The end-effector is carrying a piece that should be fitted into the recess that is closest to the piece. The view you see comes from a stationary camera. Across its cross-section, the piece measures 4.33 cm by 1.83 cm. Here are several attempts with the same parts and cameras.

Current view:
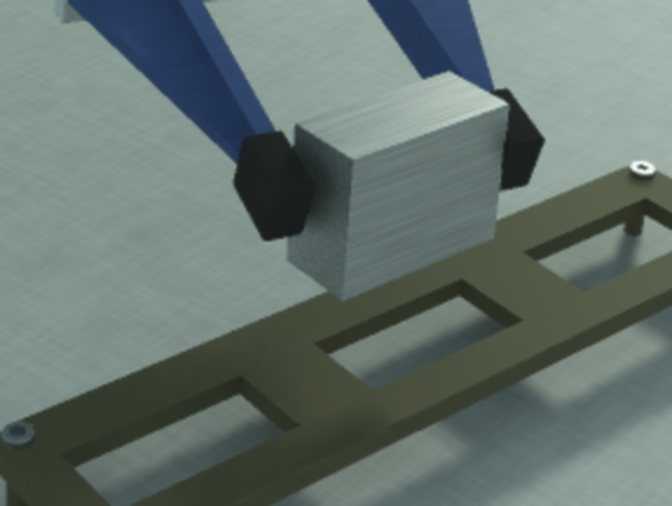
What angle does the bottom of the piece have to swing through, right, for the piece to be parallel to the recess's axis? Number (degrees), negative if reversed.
0
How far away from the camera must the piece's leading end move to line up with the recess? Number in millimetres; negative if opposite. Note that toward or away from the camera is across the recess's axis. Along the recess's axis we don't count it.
8.0
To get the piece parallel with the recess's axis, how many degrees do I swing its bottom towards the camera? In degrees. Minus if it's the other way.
-1
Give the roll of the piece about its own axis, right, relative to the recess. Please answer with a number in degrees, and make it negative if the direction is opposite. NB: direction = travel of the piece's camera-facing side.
0
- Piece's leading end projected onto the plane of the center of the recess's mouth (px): x=382, y=348
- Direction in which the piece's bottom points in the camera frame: [-0.04, 0.92, 0.39]
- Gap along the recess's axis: 25.7 mm

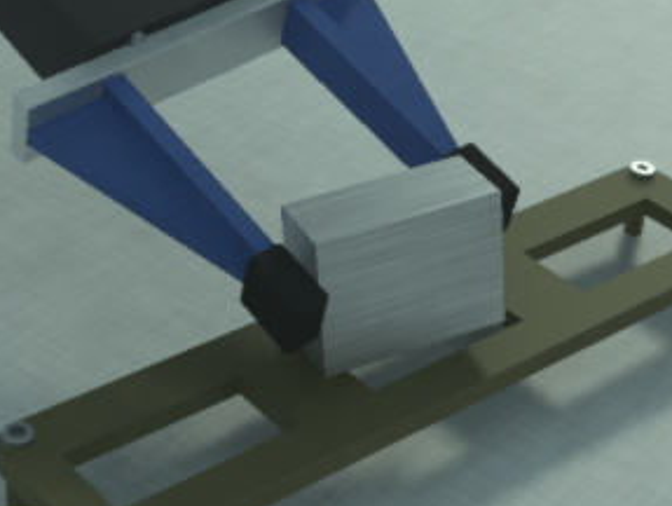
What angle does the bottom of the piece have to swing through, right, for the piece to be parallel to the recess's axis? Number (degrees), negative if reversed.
-7
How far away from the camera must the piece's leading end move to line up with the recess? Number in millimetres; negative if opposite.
5.1
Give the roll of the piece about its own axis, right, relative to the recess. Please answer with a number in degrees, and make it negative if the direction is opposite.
-15
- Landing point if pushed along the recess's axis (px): x=396, y=342
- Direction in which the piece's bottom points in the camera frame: [0.08, 0.92, 0.39]
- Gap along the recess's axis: 3.8 mm

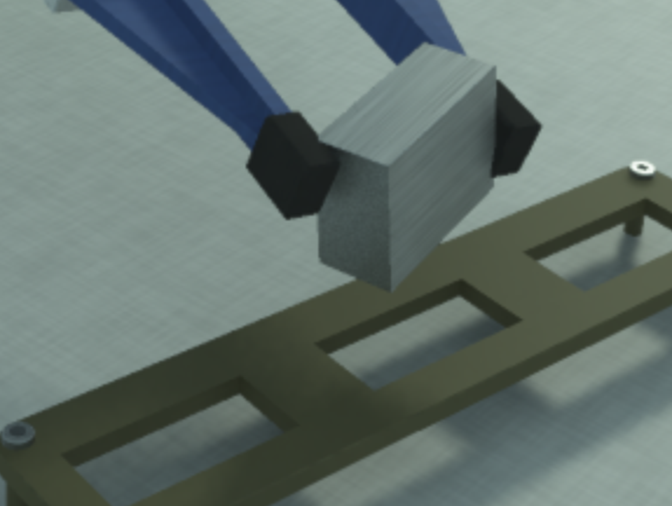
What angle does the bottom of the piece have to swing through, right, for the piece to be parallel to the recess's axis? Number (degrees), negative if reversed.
-5
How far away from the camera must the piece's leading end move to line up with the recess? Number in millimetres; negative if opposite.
-5.1
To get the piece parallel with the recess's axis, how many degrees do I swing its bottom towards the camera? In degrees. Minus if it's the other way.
7
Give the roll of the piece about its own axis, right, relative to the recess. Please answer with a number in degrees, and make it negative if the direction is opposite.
16
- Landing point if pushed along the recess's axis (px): x=400, y=316
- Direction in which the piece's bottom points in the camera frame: [0.06, 0.87, 0.49]
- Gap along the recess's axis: 24.2 mm

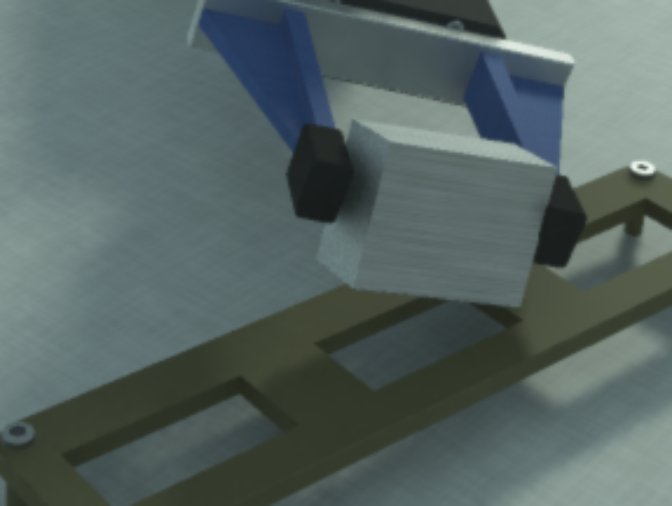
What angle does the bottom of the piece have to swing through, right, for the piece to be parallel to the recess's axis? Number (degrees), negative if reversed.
9
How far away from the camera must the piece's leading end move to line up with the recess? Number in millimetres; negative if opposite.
-3.8
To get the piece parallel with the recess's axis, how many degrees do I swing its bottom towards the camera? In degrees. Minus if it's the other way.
-19
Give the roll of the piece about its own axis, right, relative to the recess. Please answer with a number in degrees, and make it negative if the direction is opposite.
-17
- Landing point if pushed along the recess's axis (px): x=414, y=321
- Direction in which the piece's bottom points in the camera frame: [-0.24, 0.97, 0.10]
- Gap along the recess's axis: 10.0 mm

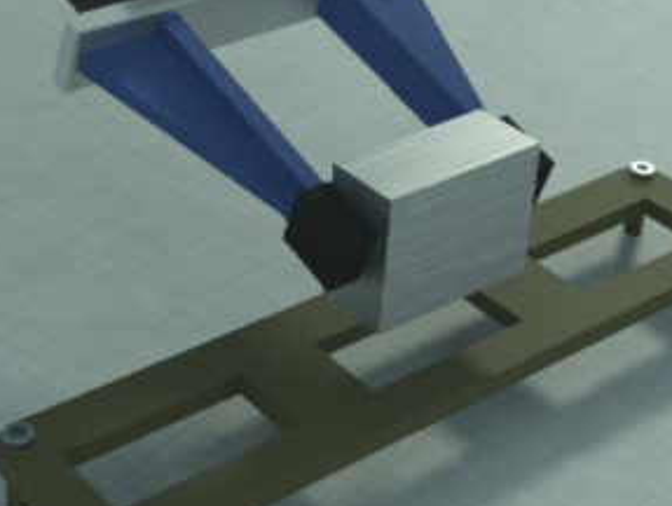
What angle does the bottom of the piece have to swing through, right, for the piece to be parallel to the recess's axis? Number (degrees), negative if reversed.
0
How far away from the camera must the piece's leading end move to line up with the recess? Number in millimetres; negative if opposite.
0.0
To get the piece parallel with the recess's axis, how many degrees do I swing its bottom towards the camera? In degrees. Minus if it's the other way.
0
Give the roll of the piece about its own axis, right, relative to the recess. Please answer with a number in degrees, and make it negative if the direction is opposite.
0
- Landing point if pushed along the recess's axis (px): x=420, y=331
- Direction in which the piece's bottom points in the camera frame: [-0.05, 0.91, 0.40]
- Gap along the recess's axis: 13.0 mm

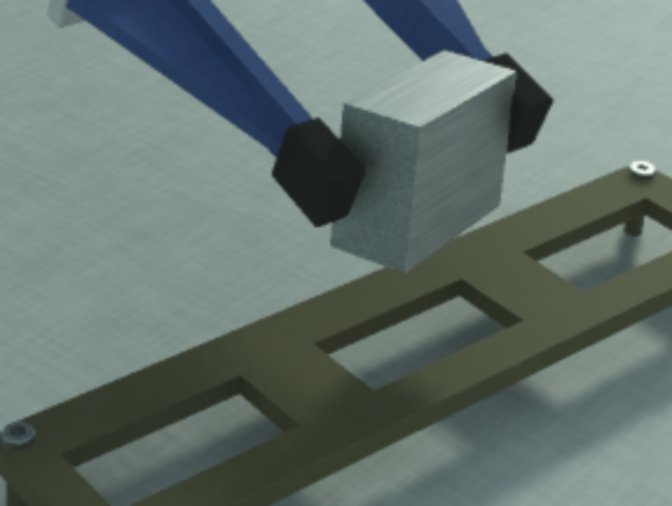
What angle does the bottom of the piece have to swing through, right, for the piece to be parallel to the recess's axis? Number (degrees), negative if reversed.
1
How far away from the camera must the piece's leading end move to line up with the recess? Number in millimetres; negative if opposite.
-2.9
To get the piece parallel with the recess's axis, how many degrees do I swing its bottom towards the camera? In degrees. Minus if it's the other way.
-6
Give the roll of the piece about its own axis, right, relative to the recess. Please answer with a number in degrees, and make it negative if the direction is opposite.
17
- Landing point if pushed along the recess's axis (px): x=408, y=322
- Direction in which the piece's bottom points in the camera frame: [-0.07, 0.95, 0.31]
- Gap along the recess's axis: 25.4 mm

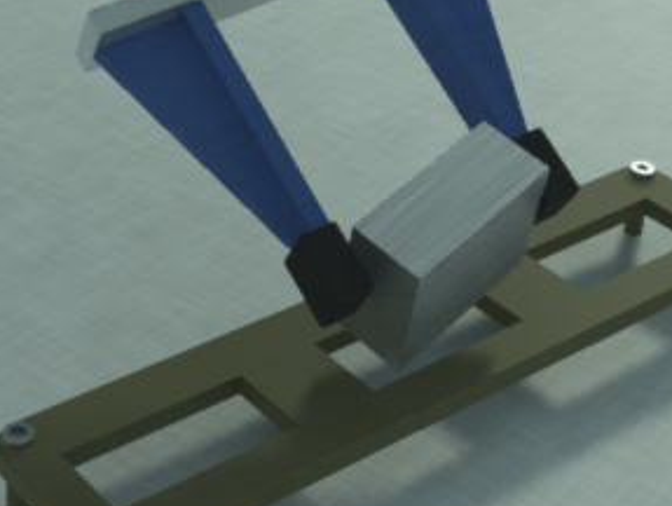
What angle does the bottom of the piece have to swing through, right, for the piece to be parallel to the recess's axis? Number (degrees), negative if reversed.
5
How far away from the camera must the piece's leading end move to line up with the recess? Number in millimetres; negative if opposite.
-2.3
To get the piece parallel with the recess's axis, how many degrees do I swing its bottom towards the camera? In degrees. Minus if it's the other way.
19
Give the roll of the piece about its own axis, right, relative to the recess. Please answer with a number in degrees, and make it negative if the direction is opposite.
9
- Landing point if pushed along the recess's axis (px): x=426, y=326
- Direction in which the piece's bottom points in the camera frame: [-0.07, 0.73, 0.68]
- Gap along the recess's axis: 9.5 mm

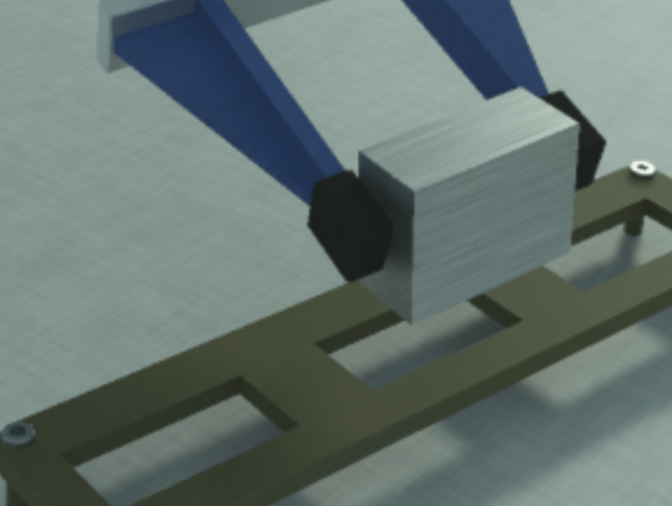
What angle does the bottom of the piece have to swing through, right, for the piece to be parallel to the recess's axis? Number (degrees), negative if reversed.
-4
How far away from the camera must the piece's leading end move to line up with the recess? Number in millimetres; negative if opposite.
7.3
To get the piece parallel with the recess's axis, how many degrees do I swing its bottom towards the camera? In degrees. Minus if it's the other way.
4
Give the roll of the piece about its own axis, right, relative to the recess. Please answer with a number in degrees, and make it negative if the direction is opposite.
-4
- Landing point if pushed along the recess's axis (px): x=455, y=356
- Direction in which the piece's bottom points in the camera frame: [0.03, 0.89, 0.45]
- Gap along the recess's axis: 23.0 mm
